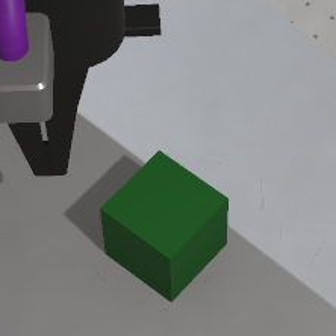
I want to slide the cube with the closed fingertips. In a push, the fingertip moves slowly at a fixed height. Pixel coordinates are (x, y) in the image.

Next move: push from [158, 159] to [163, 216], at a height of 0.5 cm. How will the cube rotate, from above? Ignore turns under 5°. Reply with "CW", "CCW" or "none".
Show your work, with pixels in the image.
In the image, it goes mostly down.
The center of mass is at [165, 226]. Projected to the push's height, it's at [166, 245].
The push's line passes through the center of mass.
Pushing down, through the center of mass, slides it with almost no turn.
Answer: none
